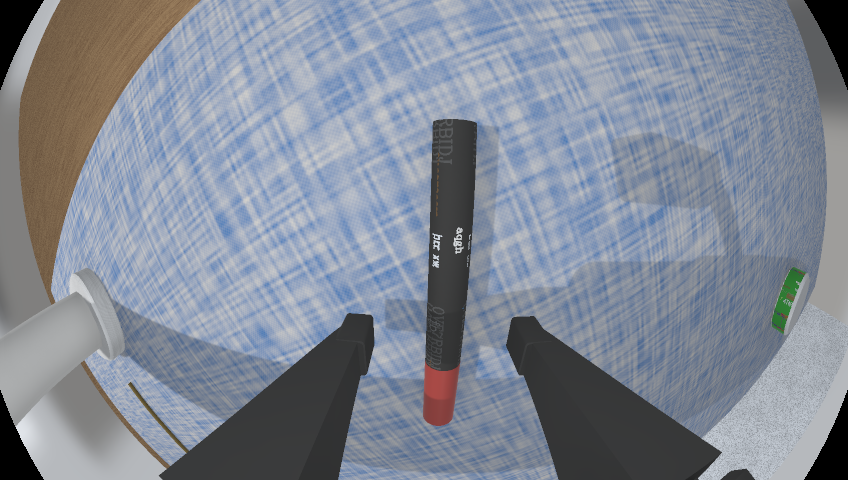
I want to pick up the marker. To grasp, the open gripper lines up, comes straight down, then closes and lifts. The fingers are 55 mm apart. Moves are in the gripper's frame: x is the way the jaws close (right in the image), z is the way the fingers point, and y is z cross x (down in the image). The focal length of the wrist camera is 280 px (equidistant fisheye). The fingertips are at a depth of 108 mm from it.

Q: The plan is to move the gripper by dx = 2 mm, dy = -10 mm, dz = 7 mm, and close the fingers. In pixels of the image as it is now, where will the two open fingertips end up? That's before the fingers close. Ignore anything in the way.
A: (379, 300) and (511, 302)

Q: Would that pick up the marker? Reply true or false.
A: true
